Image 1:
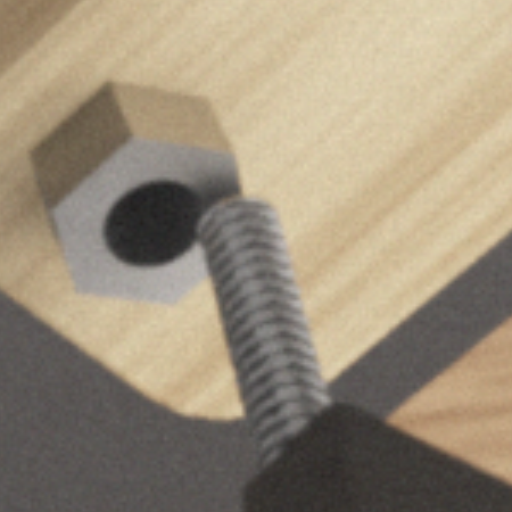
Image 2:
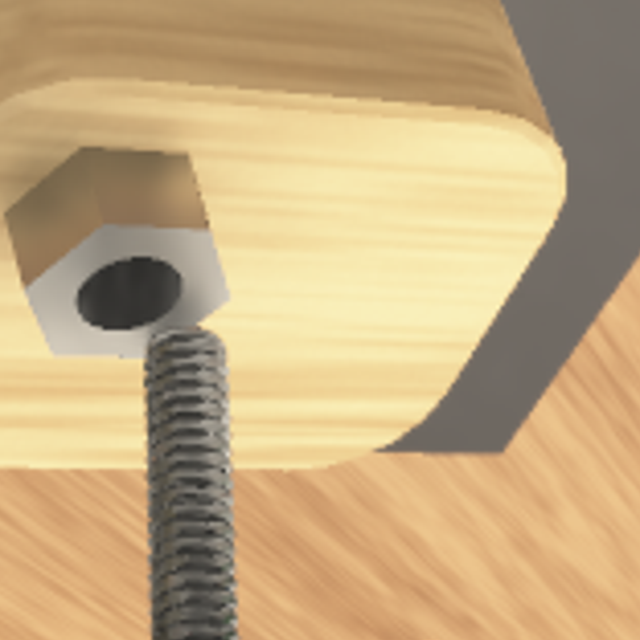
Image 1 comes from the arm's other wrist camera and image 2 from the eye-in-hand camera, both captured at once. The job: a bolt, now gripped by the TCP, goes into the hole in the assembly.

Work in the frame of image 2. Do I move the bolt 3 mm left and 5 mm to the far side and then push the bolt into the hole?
Not yet. That move goes the wrong way. Tilt the bolt's tail end 12° right, pivoting on its tip. Move the bolt 3 mm left and 5 mm to the near side. Then push it straight in.
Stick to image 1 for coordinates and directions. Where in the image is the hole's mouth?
[154, 224]
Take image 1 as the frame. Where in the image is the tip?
[237, 222]
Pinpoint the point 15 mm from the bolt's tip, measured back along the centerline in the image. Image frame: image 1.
[282, 390]
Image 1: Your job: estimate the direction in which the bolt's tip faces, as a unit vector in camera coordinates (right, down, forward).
[-0.23, -0.85, 0.48]
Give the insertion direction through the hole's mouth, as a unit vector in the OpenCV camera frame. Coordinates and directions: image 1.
[-0.33, -0.72, 0.61]
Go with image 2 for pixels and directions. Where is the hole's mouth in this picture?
[129, 294]
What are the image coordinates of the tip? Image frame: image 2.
[185, 349]
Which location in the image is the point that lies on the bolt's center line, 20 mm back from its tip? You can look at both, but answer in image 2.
[193, 595]
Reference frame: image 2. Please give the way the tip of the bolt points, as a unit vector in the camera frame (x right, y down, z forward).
[-0.04, -0.91, 0.41]
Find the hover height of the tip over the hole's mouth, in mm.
2 mm
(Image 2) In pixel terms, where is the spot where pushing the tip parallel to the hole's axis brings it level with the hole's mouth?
[178, 325]
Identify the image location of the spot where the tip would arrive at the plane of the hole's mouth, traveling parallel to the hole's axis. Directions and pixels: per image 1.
[228, 204]
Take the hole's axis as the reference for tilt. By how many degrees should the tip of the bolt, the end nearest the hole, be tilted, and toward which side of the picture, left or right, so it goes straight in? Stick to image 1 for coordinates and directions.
8° to the left
